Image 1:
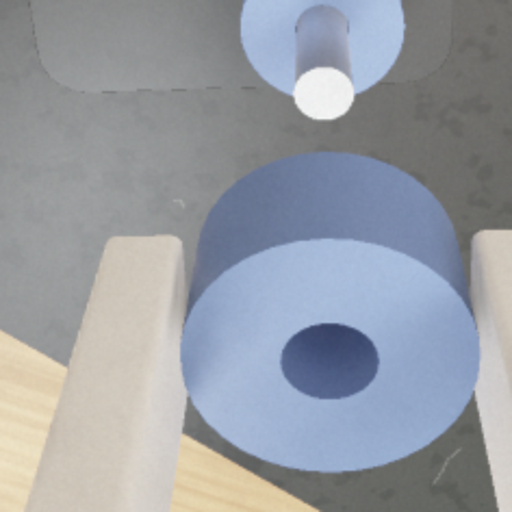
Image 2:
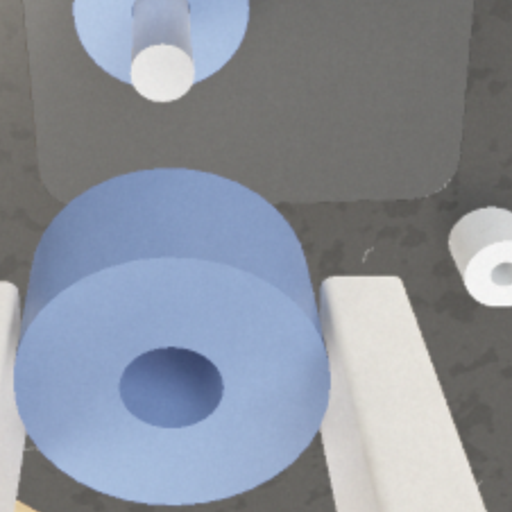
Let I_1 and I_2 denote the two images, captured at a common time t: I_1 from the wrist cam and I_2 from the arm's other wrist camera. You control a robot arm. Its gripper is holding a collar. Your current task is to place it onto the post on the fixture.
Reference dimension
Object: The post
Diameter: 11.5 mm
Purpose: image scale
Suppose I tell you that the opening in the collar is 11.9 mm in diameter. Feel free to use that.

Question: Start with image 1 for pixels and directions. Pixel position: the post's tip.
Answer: (323, 94)
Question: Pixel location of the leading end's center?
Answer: (327, 262)
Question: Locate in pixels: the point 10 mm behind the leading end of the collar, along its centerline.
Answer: (328, 315)
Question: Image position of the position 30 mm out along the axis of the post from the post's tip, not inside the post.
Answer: (326, 188)
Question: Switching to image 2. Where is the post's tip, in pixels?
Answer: (162, 73)
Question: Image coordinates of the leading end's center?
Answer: (168, 285)
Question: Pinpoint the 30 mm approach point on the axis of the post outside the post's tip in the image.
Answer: (164, 164)
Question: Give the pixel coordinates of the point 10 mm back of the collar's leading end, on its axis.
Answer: (170, 340)
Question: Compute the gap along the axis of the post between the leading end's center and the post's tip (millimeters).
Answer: 52
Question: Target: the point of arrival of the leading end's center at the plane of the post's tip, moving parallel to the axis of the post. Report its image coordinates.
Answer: (164, 93)
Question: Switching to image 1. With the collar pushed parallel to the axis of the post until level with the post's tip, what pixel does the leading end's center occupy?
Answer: (322, 75)
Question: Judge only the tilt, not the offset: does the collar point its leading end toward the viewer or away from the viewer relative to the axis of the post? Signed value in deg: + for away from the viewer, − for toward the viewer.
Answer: 0
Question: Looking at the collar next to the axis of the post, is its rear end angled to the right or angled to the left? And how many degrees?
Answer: 0°
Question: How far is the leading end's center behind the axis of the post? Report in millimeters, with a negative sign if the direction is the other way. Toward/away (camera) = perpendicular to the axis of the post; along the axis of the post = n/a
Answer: -4
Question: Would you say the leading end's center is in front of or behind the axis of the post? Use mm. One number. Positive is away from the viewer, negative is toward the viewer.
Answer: -4
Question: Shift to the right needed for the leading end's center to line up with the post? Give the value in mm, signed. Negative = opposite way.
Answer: 0
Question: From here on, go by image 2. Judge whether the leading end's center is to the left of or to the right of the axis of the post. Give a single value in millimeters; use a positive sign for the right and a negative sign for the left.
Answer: 0
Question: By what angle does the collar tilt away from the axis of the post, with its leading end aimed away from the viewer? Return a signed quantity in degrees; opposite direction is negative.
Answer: 0
